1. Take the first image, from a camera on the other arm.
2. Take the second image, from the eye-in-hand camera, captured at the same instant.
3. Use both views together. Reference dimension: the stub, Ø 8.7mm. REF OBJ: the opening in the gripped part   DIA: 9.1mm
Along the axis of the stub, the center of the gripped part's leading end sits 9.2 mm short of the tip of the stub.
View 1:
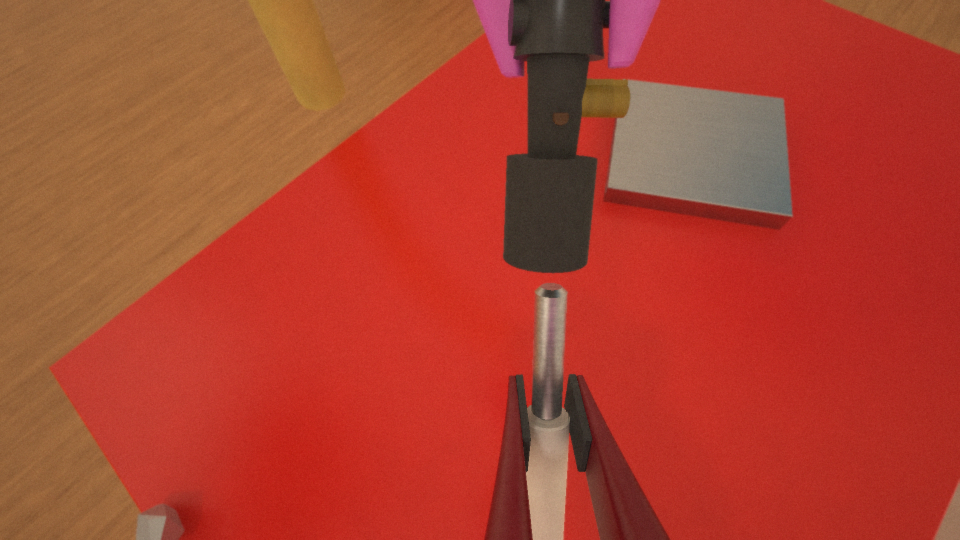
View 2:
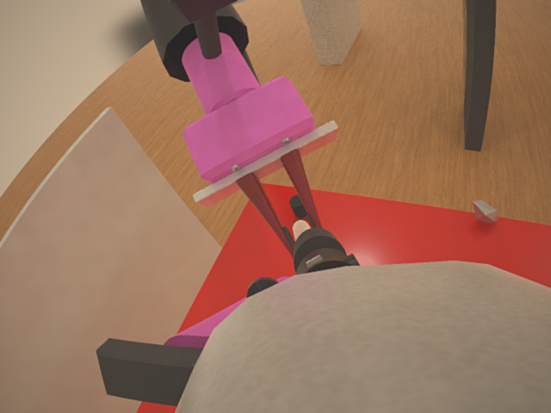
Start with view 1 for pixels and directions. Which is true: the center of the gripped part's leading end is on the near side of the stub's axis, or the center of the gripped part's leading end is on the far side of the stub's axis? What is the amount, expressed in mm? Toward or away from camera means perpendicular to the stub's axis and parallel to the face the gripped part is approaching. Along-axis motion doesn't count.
near side, 6 mm
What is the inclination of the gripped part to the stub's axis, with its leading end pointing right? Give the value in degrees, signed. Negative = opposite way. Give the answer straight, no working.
-2
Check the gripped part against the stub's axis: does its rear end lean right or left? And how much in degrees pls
right, 2 deg
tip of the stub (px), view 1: (551, 286)
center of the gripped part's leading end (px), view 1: (544, 259)
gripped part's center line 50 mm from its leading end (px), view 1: (559, 32)
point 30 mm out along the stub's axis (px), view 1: (555, 170)
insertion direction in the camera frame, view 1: [0.01, 0.95, 0.31]
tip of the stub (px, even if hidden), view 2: (314, 259)
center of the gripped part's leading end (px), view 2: (316, 249)
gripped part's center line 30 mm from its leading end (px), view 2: (322, 266)
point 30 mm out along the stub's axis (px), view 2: (321, 276)
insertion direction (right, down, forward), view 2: [0.02, -0.06, 1.00]
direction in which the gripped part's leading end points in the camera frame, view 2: [0.06, -0.06, 1.00]
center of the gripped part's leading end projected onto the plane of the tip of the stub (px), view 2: (314, 246)
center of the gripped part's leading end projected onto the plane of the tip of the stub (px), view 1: (543, 294)
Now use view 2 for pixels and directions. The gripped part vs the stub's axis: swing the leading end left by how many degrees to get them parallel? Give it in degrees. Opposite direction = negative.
2
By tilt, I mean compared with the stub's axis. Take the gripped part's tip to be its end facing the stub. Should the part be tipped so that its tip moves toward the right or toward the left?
Its tip should move toward the left.
